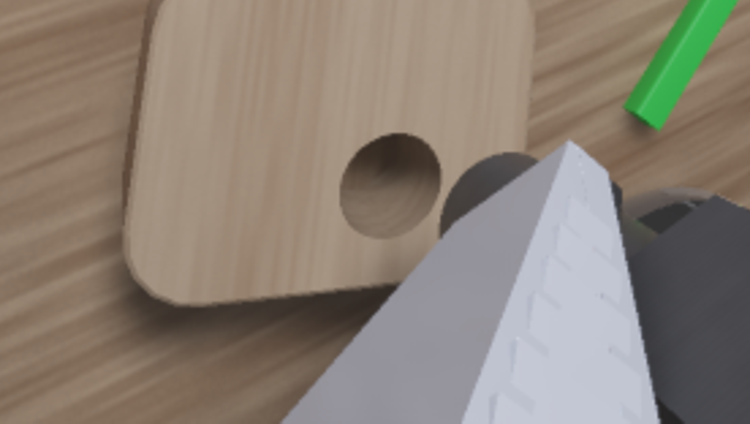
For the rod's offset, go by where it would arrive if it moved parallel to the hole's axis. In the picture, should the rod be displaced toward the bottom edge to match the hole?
Yes
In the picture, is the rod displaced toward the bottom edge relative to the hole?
No
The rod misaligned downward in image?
No
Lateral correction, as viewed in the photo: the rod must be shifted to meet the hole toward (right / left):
Left
